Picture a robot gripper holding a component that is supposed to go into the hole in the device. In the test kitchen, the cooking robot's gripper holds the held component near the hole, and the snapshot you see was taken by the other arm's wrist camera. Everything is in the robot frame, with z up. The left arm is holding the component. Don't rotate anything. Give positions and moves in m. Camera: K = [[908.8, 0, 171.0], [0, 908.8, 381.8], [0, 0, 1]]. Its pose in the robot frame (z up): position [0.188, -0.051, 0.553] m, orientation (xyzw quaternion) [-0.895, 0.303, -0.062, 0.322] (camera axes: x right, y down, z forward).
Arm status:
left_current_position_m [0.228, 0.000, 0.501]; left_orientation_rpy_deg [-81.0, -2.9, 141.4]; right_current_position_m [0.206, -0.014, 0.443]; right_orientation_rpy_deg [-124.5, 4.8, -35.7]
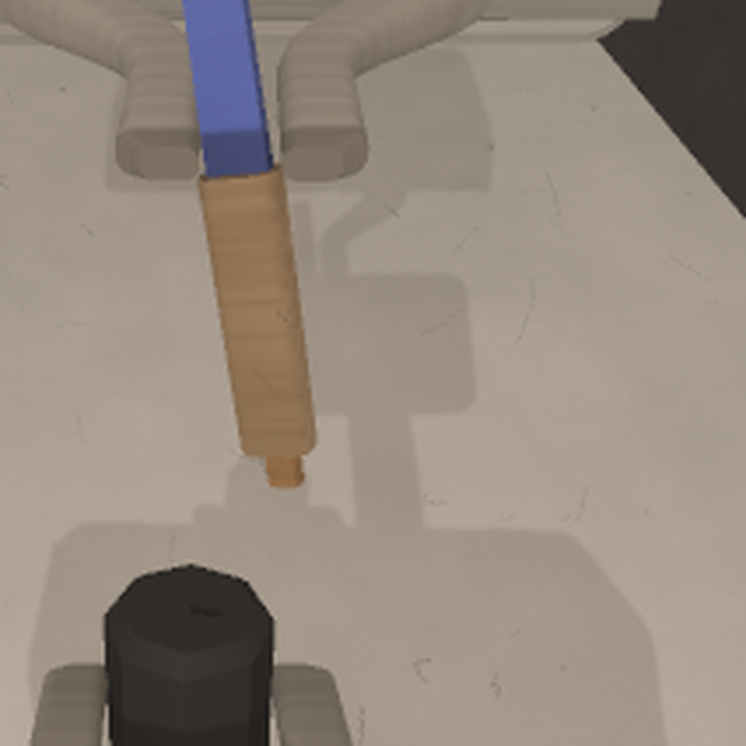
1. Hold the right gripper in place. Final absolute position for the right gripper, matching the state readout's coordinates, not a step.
[0.206, -0.014, 0.443]
